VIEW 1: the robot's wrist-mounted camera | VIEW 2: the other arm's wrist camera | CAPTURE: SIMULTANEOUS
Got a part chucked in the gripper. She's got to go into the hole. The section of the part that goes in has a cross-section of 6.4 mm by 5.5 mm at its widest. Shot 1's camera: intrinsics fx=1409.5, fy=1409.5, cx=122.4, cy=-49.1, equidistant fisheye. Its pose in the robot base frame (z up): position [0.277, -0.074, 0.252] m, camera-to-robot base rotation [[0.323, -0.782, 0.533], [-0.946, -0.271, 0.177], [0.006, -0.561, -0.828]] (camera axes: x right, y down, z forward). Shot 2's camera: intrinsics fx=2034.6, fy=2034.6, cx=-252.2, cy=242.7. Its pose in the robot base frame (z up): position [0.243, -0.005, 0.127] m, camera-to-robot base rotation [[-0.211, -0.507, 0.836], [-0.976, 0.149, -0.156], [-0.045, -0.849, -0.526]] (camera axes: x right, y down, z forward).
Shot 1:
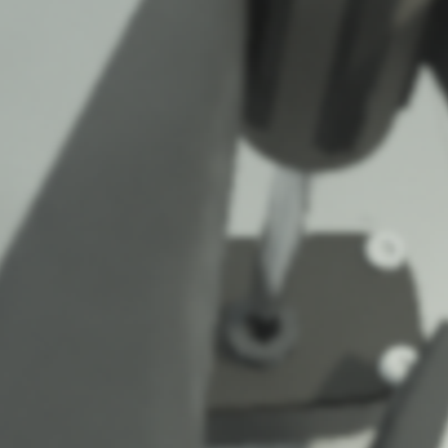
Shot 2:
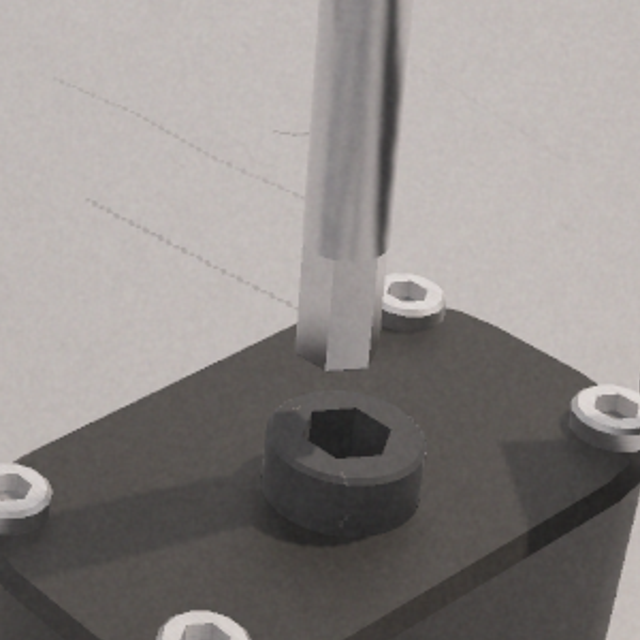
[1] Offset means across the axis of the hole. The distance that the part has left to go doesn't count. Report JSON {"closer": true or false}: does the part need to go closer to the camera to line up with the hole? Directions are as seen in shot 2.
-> {"closer": true}
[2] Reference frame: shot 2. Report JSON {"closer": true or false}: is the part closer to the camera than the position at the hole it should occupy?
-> {"closer": false}
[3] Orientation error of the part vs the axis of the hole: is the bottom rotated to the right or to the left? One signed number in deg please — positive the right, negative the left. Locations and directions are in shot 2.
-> +2
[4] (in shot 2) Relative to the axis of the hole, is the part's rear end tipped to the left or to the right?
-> Left
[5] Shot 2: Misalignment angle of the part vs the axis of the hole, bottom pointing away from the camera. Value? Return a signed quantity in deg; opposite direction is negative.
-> -1
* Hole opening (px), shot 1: (262, 325)
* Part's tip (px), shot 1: (265, 301)
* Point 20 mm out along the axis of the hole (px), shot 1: (275, 283)
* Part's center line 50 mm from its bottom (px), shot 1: (299, 155)
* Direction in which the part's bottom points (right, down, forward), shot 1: [0.00, 0.60, 0.80]
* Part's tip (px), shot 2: (336, 353)
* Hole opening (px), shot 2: (346, 432)
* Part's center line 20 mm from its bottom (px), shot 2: (356, 118)
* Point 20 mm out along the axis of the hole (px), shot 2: (376, 210)
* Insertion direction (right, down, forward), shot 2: [0.05, 0.85, 0.53]
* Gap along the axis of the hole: 6 mm
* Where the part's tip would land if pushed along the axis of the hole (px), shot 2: (327, 421)
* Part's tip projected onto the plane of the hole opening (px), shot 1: (261, 315)
